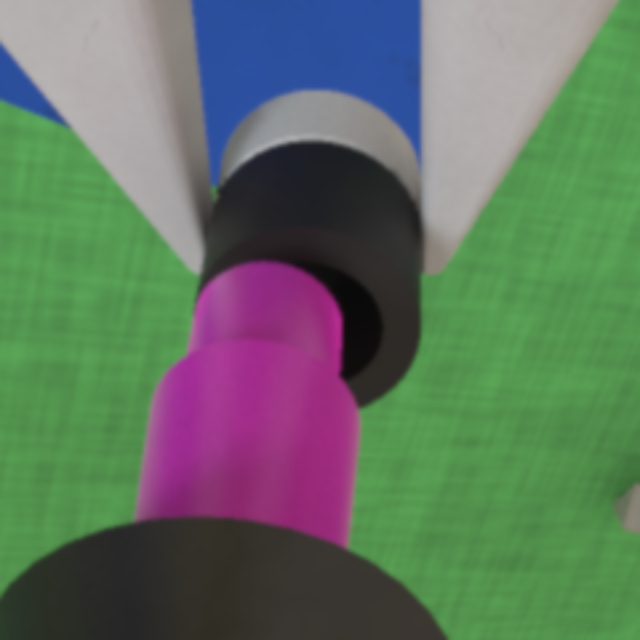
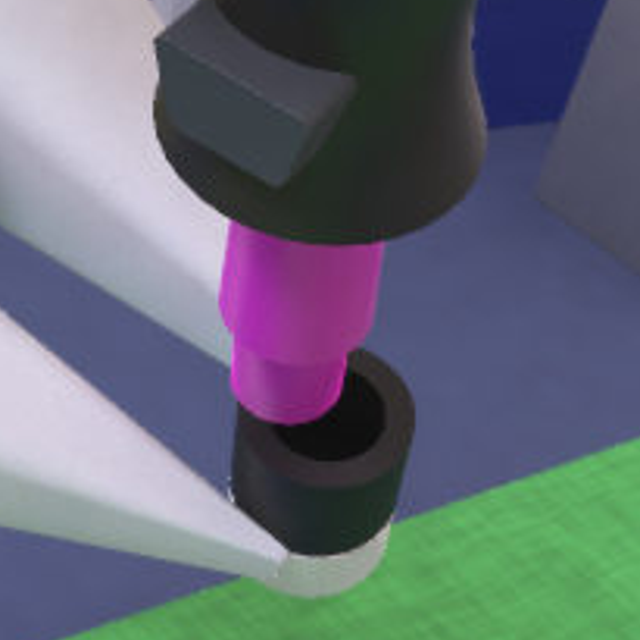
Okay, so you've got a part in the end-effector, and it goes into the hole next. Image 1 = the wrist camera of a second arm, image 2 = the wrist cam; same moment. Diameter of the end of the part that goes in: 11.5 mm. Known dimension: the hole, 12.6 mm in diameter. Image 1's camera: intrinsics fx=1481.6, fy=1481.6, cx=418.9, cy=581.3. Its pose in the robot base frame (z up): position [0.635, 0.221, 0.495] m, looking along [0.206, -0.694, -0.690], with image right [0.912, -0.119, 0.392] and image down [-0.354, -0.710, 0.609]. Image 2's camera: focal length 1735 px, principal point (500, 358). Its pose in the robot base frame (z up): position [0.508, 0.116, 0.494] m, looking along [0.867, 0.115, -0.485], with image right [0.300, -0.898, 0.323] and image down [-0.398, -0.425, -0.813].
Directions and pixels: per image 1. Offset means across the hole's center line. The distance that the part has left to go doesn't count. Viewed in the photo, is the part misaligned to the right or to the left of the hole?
Left

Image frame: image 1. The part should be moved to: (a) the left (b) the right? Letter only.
b

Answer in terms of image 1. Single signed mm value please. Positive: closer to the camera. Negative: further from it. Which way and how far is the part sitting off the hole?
3.6

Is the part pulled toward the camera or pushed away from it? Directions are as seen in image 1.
pulled

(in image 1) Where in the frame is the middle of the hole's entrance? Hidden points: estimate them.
(307, 327)

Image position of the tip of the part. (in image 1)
(268, 322)

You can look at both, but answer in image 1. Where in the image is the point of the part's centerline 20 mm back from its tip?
(247, 489)

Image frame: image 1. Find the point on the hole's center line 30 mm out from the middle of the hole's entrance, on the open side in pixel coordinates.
(284, 581)

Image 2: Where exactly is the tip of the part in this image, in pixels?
(286, 380)

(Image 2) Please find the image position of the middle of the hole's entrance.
(327, 411)

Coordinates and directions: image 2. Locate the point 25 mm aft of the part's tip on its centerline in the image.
(308, 221)

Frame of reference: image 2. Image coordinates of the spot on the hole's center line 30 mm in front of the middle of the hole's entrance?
(359, 227)

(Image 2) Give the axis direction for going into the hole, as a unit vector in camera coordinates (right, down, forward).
[-0.18, 0.59, 0.79]

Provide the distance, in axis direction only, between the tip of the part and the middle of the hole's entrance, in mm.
5.1

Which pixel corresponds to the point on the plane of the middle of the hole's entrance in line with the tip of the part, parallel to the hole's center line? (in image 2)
(282, 408)

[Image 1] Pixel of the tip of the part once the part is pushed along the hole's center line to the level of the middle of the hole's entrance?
(273, 286)
